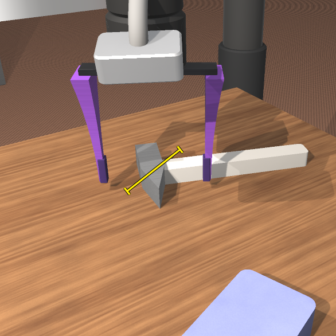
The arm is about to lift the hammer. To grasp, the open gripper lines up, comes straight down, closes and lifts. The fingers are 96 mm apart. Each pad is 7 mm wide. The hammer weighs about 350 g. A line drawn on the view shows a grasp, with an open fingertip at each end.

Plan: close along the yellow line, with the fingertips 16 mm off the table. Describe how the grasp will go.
It's held firmly, and lifts cleanly.
